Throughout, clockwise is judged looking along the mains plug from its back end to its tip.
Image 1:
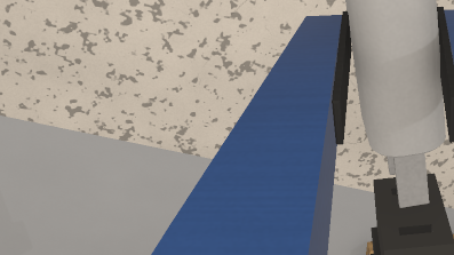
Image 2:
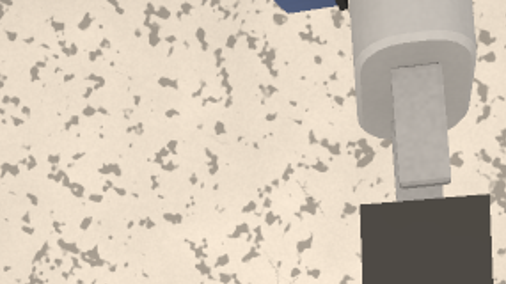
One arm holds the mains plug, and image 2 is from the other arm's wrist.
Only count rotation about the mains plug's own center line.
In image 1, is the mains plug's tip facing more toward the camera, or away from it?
away
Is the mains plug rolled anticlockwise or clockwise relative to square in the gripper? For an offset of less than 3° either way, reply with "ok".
anticlockwise
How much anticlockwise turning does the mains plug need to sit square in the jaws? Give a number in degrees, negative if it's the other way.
-9
